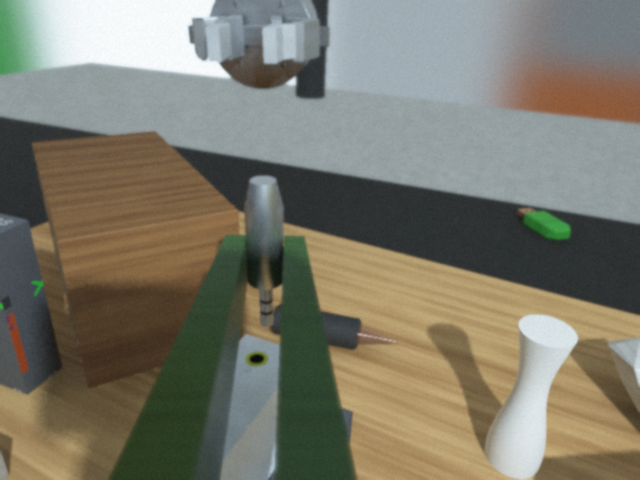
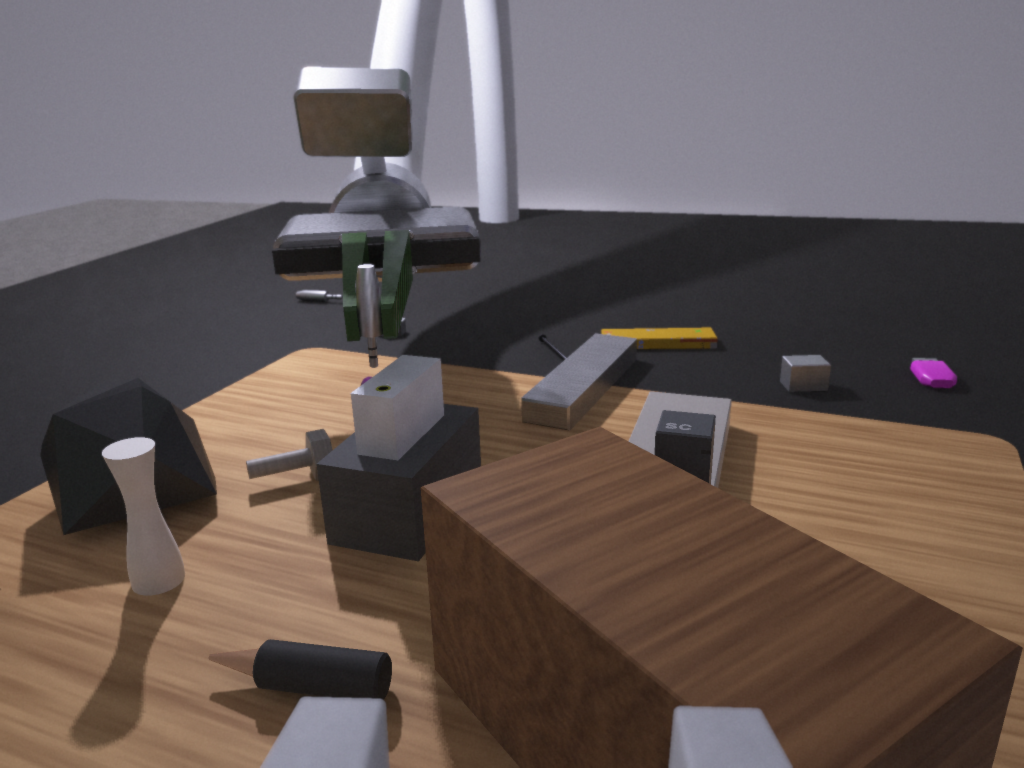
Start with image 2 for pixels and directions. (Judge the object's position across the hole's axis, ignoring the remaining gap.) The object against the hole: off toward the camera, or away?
toward the camera
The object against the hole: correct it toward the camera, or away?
away
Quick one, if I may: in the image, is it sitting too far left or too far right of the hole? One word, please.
left
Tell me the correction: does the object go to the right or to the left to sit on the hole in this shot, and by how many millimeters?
To the right, 3 millimeters
